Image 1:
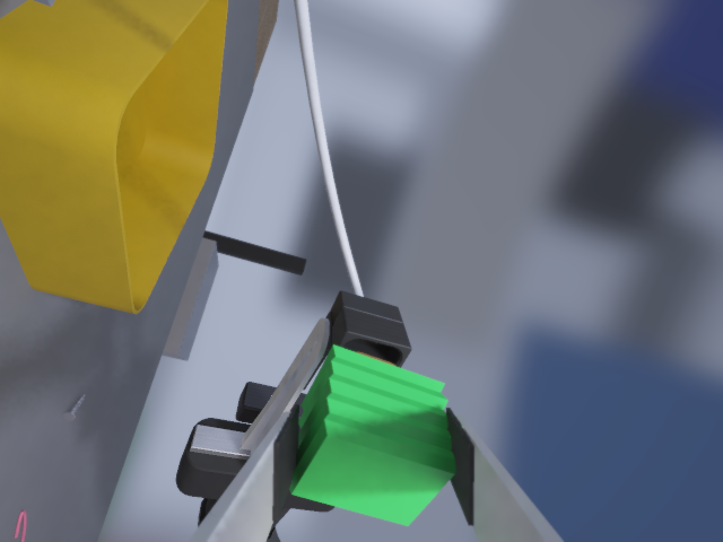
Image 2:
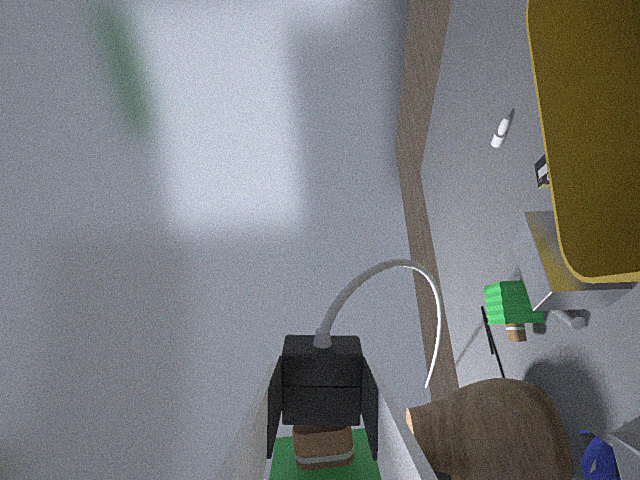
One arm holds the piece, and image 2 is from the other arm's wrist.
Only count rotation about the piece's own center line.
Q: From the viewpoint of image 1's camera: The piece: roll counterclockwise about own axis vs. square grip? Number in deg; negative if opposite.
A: -23
